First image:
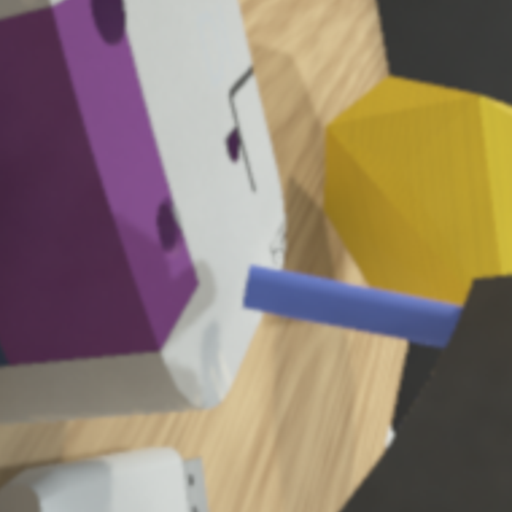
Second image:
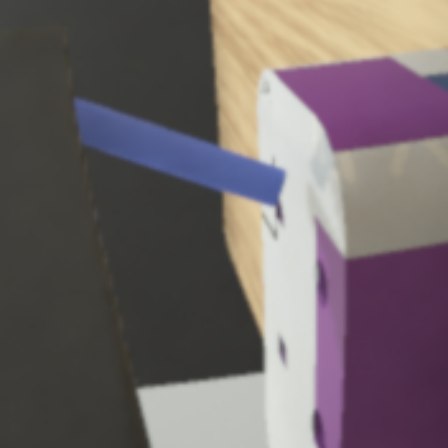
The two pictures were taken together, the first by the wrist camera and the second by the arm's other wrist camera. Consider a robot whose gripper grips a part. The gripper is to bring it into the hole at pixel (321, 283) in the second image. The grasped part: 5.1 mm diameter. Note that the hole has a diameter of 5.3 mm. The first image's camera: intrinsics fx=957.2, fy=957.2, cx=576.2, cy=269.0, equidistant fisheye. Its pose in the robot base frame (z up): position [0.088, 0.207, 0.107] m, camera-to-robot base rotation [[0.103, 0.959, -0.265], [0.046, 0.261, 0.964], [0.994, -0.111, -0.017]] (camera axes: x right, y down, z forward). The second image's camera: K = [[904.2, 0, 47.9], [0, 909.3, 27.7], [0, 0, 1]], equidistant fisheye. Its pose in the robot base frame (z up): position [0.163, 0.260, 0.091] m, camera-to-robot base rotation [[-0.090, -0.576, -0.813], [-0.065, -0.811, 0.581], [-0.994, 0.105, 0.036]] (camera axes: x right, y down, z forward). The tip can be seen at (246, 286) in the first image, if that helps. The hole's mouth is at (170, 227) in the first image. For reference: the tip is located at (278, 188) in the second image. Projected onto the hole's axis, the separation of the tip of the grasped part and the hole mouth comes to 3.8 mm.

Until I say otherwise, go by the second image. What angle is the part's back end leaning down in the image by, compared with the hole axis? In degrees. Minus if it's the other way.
-25
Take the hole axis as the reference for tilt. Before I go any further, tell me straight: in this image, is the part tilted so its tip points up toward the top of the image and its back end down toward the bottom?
No
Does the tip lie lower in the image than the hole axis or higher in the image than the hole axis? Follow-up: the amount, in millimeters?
Higher, 13 mm
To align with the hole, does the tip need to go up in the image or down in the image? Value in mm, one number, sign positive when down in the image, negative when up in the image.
13
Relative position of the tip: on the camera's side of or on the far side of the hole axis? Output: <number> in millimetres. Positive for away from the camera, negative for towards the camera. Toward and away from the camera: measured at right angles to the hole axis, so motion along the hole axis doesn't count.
1
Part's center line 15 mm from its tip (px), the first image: (373, 311)
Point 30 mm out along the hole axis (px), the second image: (83, 312)
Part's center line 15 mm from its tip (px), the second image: (168, 151)
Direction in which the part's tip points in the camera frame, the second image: [0.94, 0.32, -0.07]
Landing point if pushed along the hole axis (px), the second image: (307, 184)
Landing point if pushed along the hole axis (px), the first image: (215, 289)
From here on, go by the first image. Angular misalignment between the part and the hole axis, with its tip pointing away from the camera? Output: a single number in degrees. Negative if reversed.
-17
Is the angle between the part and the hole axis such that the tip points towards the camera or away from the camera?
Towards
